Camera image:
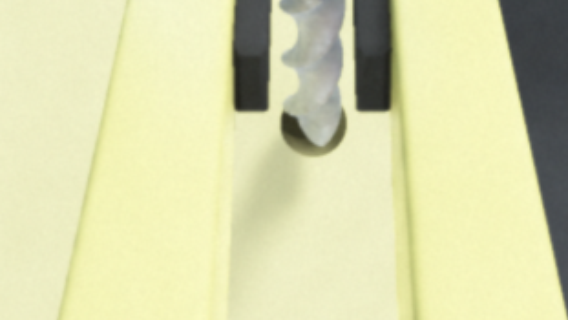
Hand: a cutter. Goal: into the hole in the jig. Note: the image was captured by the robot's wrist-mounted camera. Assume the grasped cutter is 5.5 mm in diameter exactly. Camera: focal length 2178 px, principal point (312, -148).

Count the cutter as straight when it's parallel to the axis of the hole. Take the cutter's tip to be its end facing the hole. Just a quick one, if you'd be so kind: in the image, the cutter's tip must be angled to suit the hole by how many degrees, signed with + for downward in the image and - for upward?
-21.4°
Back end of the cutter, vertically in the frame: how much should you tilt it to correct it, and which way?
21.4°, down
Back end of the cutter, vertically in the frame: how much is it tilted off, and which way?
21.4°, up
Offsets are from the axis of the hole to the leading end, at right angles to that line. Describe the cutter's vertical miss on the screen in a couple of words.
Too far up
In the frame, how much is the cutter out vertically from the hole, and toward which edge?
0.6 mm, toward the top edge
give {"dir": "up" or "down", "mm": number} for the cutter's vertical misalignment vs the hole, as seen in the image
{"dir": "up", "mm": 0.6}
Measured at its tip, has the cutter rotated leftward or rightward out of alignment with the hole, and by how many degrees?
Rightward, 2.5°
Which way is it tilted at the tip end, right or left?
right
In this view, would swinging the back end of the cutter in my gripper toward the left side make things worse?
Yes
